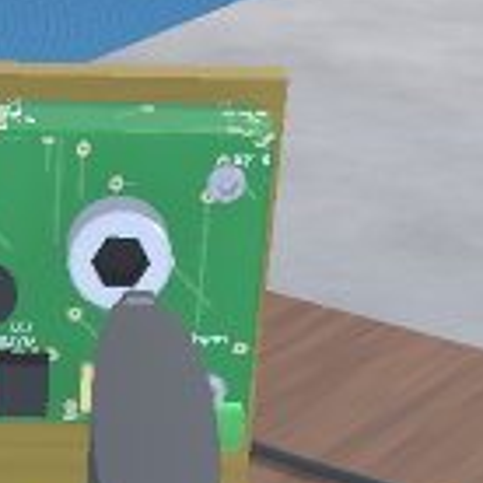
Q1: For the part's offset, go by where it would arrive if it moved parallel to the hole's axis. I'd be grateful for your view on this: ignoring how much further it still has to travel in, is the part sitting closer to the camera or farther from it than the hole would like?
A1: farther

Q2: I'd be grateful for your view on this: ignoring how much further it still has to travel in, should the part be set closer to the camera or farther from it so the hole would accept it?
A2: closer

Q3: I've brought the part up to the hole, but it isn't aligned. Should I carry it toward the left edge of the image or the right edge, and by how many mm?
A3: The left edge, 1.0 mm

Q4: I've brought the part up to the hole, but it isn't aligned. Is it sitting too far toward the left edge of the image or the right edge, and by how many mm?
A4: The right edge, 1.0 mm

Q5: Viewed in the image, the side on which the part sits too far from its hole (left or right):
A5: Right

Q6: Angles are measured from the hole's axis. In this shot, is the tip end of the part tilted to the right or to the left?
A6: It's tilted to the right.
